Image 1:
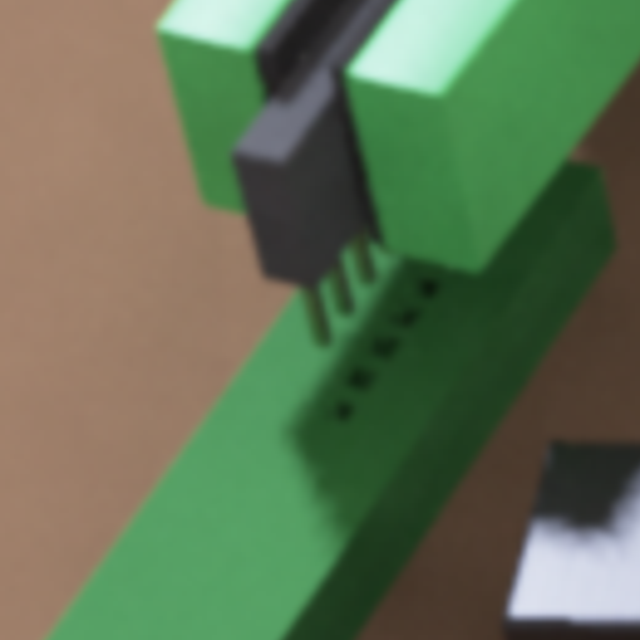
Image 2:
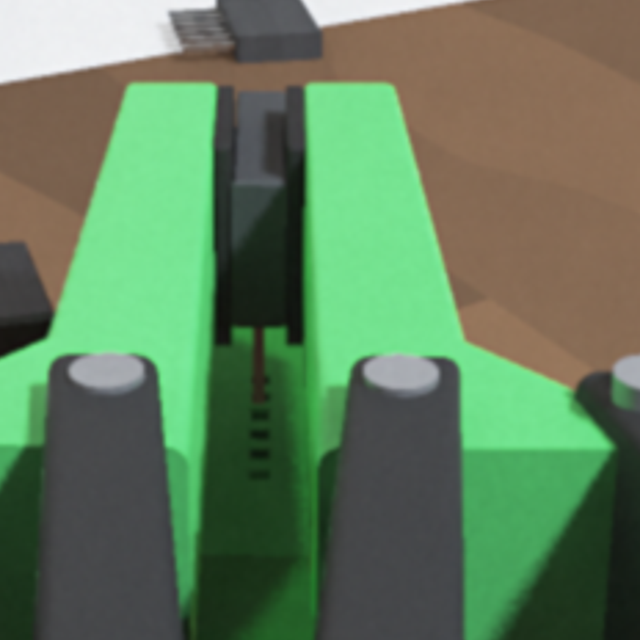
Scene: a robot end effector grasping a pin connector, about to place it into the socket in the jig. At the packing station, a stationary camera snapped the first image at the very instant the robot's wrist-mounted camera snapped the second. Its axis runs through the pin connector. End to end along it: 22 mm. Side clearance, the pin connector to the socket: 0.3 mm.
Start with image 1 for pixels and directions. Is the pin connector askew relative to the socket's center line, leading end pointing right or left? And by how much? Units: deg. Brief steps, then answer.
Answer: Leading end at (379, 265)
20 mm back along its center line: (333, 77)
If it were straight, that would be at (334, 77)
The difference has a component of 0.9 px left
At about 13.78 px/mm, that's 0.9 / 13.78 = 0.1 mm
Its tail end leans asin(0.1 / 20) = 0° that way
=> 0°
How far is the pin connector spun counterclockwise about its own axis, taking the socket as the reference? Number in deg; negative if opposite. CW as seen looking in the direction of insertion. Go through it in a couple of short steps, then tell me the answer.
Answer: Across its leading end, its midline runs from (373, 264) to (385, 267)
Matched to the socket, that would run from (373, 264) to (385, 267)
So it's rolled about 0°
=> 0
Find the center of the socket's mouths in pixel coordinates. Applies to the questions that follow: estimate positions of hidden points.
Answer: (394, 331)
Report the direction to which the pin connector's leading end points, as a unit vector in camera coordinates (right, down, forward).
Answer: [0.03, 0.73, 0.68]
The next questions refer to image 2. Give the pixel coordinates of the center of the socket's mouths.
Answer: (259, 423)
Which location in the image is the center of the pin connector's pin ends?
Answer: (259, 354)
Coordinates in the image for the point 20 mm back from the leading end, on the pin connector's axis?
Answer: (260, 152)
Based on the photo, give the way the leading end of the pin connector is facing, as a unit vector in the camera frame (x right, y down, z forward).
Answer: [0.00, 0.92, 0.38]
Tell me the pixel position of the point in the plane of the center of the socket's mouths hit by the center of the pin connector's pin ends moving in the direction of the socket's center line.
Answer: (259, 423)
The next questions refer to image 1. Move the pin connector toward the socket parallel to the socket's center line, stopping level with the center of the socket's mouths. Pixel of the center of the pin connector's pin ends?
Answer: (394, 331)
